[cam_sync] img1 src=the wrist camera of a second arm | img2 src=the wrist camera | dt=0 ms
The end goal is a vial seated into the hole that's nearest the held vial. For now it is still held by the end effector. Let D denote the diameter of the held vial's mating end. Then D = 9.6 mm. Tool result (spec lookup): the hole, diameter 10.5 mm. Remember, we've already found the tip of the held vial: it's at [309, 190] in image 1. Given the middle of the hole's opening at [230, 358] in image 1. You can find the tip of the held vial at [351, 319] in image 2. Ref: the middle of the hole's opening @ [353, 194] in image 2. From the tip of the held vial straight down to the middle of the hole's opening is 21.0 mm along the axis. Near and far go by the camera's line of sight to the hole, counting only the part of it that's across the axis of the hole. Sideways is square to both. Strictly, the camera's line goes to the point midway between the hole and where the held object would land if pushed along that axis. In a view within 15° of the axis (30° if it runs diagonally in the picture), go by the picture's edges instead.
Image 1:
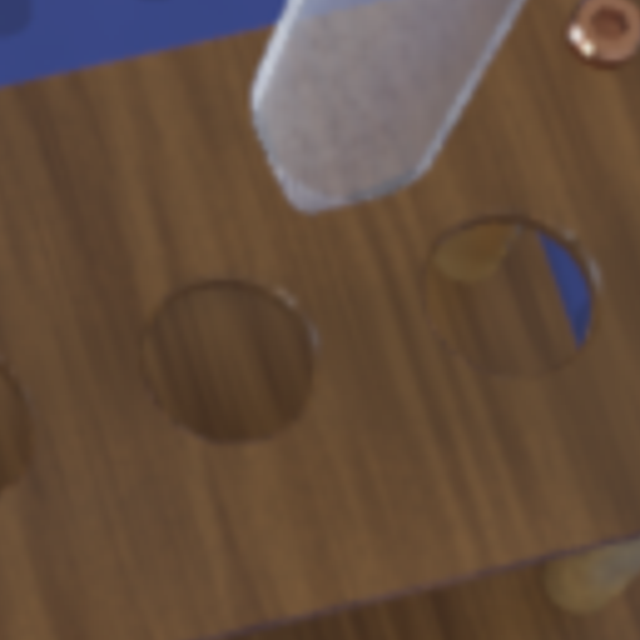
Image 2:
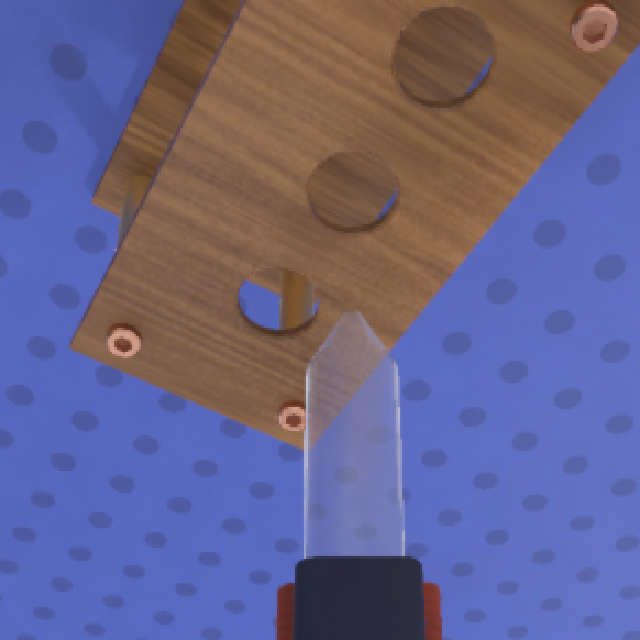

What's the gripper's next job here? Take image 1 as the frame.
It's lined up and straight, so guide it straight in.
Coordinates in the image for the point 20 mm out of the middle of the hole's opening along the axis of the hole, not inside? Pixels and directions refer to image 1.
[306, 204]
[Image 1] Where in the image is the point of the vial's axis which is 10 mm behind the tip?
[355, 96]
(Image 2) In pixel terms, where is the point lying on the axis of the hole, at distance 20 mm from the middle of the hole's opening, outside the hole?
[354, 314]
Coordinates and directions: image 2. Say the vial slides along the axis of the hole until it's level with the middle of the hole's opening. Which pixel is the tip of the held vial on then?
[350, 193]
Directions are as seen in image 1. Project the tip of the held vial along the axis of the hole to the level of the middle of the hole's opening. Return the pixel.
[229, 353]
